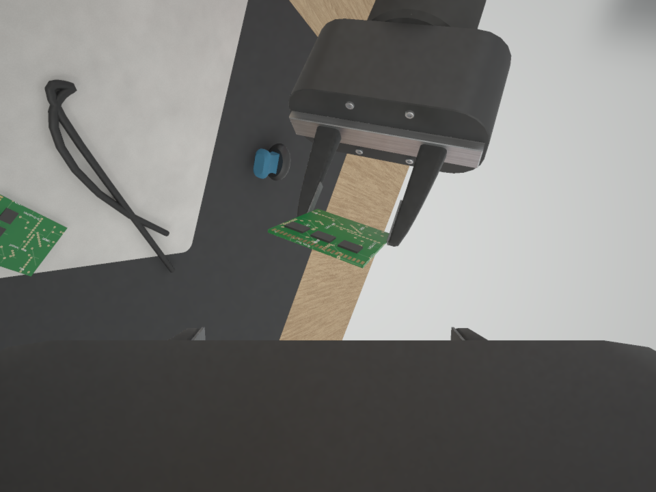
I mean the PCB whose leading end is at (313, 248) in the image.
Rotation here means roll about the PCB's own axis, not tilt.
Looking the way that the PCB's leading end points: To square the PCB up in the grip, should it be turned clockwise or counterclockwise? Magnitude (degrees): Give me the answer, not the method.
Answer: 5° clockwise
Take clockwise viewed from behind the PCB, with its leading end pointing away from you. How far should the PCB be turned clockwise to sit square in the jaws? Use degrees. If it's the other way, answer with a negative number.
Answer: 5
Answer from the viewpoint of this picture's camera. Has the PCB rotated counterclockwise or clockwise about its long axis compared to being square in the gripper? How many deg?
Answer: 5° clockwise
